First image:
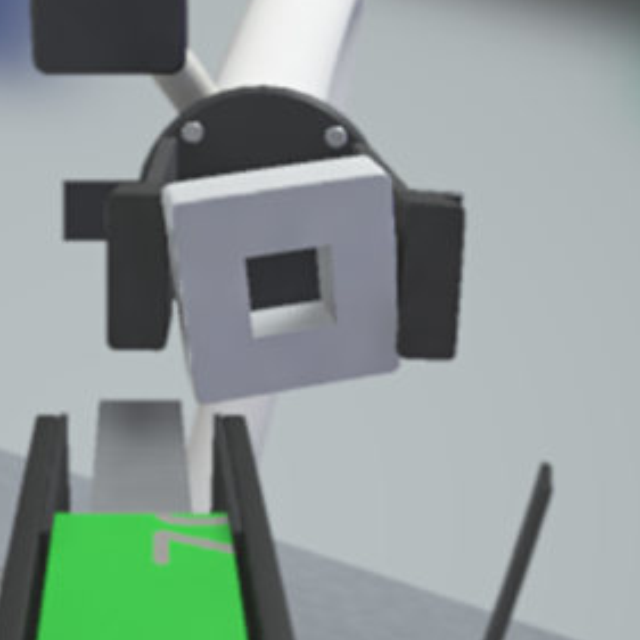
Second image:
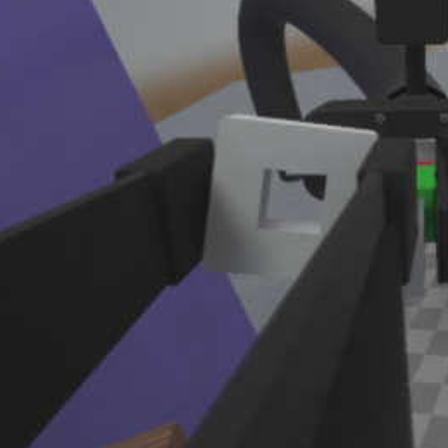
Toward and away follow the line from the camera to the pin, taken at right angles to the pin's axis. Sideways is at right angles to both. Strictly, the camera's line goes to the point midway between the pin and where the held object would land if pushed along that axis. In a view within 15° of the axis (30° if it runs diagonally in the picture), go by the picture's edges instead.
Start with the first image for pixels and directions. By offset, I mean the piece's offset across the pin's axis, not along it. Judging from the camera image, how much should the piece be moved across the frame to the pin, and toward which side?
27.3 mm toward the left
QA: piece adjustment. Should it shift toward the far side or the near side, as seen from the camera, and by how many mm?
Far side, 17.9 mm
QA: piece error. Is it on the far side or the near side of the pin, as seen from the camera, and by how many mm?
Near side, 17.9 mm
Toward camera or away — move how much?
17.9 mm away from the camera.
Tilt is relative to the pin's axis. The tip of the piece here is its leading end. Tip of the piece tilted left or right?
Right
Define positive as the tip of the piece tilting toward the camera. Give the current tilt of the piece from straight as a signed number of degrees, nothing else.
-6
